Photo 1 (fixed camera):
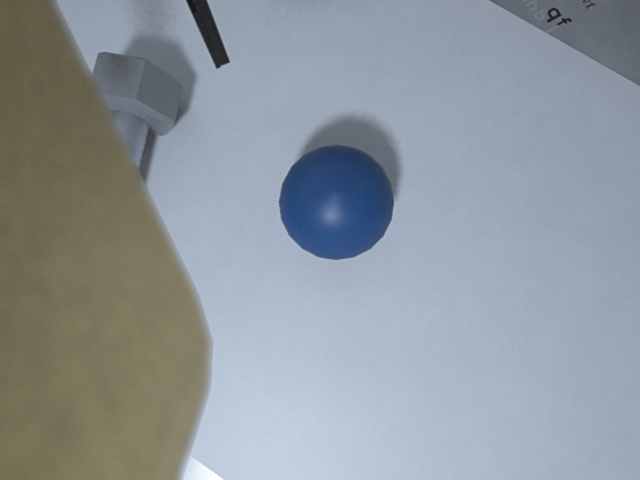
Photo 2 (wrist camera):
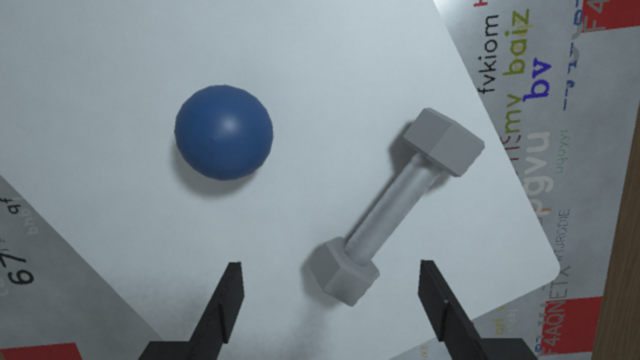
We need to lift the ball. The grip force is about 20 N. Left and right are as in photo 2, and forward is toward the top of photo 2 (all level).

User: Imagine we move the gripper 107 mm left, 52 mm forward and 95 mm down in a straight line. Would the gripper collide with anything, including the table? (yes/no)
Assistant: yes
